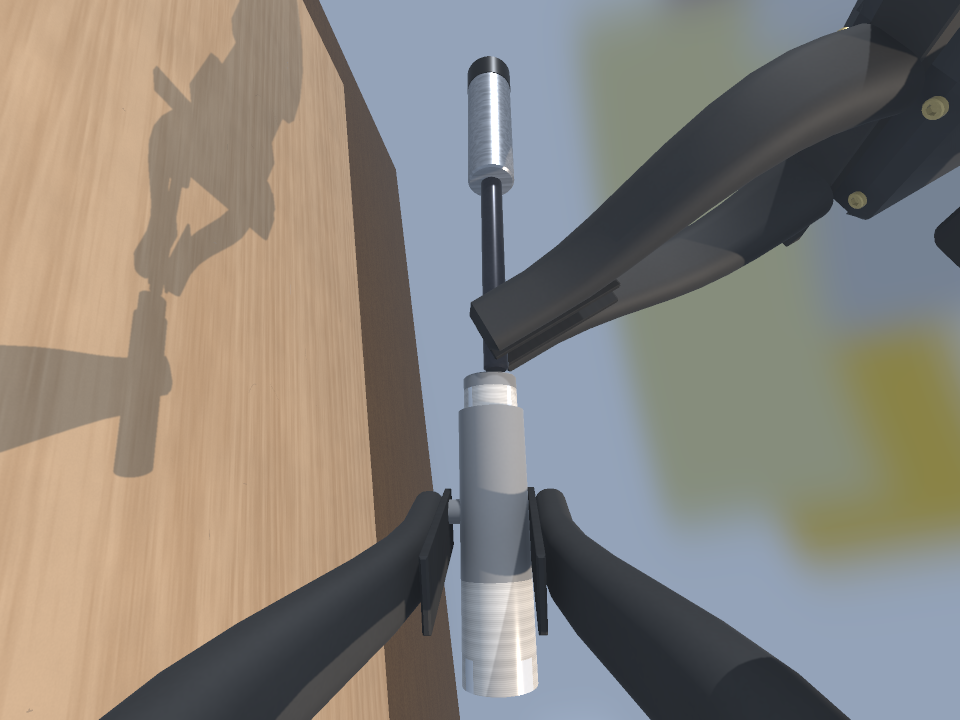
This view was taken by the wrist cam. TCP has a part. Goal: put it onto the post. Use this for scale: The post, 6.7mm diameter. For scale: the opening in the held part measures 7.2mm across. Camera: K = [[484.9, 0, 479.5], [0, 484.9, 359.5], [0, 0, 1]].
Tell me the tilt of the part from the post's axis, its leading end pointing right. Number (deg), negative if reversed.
-1
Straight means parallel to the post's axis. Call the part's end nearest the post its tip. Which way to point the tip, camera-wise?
Away from the camera.
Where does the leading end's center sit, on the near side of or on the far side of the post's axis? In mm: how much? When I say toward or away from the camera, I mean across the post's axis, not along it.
0 mm
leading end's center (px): (489, 378)
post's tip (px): (496, 370)
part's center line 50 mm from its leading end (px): (496, 583)
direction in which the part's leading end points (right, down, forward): [-0.03, -0.95, 0.30]
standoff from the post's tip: 2 mm
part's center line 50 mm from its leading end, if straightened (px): (493, 585)
